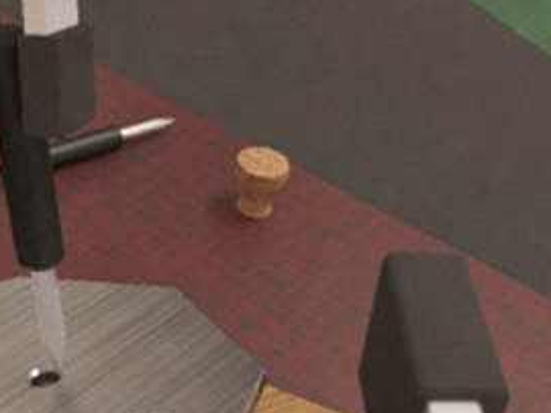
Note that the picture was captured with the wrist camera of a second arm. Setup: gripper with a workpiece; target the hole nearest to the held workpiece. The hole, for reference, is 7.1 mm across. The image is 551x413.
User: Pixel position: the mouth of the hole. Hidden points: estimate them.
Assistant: (44, 377)
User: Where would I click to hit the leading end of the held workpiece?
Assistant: (58, 368)
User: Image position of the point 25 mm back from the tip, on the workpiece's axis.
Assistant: (43, 273)
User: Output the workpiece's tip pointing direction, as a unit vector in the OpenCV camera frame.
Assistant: [0.08, 0.88, 0.46]
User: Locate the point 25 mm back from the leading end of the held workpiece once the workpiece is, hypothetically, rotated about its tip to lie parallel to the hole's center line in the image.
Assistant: (39, 273)
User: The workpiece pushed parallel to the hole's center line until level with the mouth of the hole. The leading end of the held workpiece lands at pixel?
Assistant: (60, 376)
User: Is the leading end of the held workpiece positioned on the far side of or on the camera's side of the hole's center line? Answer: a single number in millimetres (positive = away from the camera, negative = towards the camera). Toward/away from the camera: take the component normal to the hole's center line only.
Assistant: -1.3
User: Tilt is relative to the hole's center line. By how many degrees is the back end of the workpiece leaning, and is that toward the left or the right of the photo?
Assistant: 2°, toward the right.
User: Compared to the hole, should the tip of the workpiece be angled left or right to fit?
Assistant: Right.
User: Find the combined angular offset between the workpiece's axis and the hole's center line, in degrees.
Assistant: 2
